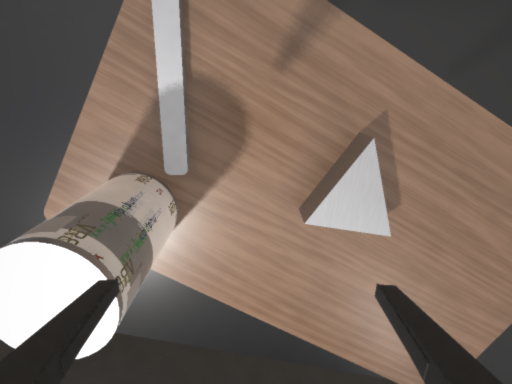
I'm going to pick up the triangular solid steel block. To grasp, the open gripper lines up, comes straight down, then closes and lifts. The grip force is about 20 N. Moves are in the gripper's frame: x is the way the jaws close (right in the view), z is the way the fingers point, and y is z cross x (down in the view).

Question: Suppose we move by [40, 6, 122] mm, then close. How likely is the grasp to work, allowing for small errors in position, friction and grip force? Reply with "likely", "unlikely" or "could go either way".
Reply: unlikely
